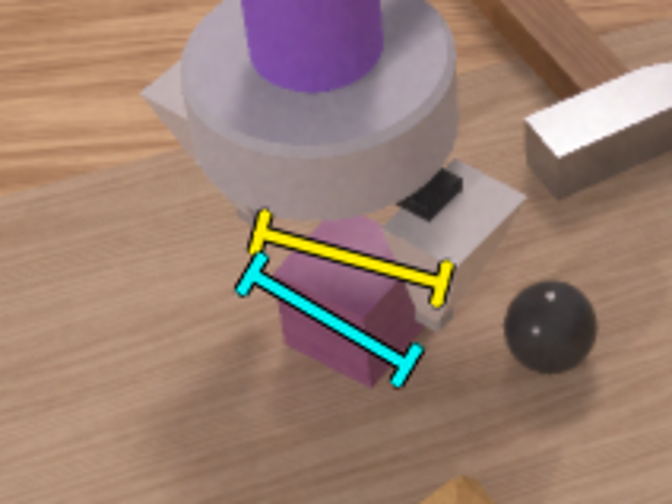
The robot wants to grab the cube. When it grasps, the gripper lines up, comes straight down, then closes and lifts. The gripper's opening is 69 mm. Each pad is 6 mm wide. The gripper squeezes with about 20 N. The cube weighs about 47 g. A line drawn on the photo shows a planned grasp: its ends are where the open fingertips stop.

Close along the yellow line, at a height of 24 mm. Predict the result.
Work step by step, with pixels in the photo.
Open fingertips: (260, 232) and (441, 283)
Way in: clear.
The fingers overlap it by 13 mm from their tips.
Width at the pads: 37 mm
Once gripped, the pads press on it head-on.
Weight: about 47 g
Center of mass: (354, 296), 12 mm horizontally from the middle of where it's gripped
The pads can hold that.
Answer: It's held firmly, and lifts cleanly.
